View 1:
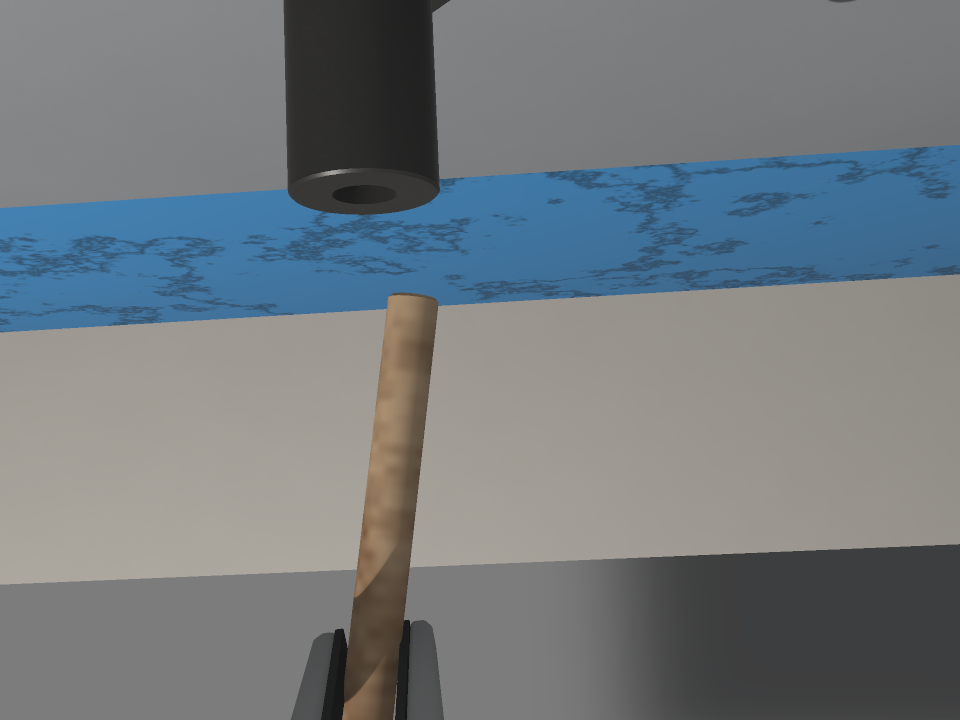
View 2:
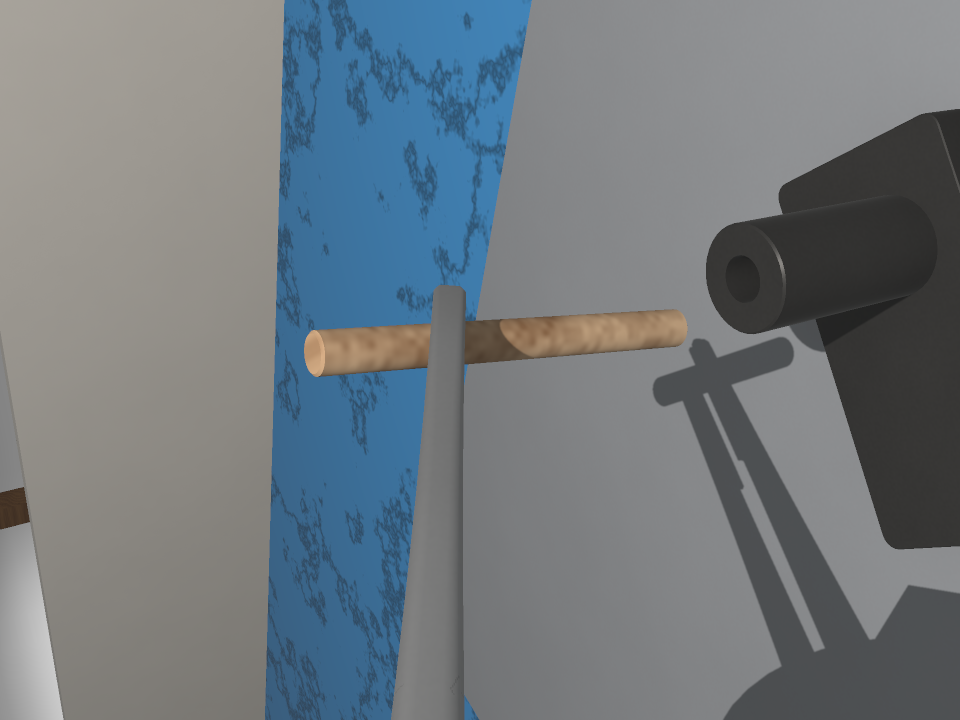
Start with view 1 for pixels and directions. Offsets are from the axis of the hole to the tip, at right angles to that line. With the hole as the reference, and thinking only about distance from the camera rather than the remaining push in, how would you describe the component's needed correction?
Further from the camera
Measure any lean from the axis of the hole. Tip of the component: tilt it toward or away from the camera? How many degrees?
Away, 2.2°
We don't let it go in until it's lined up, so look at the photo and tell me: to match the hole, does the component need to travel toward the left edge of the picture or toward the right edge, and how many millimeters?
Toward the left edge, 6.0 mm
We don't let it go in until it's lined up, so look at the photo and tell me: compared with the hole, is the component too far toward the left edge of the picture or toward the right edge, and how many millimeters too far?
Toward the right edge, 6.0 mm
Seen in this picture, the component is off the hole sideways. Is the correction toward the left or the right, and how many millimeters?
Toward the left, 6.0 mm
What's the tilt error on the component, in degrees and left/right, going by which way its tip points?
8.4° right
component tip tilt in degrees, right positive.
8.4
